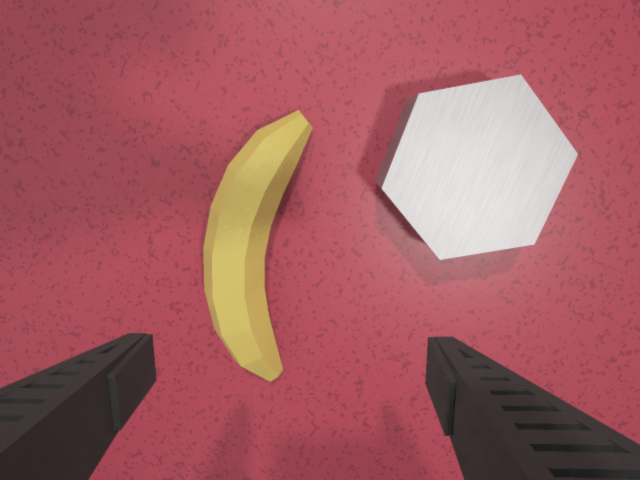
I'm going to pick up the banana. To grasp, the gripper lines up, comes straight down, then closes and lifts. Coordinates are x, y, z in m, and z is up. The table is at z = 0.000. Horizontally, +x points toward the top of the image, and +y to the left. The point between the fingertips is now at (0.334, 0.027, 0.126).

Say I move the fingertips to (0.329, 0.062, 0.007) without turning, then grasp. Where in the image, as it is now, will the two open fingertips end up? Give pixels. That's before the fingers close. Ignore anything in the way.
(175, 253) and (306, 254)

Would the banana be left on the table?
No.
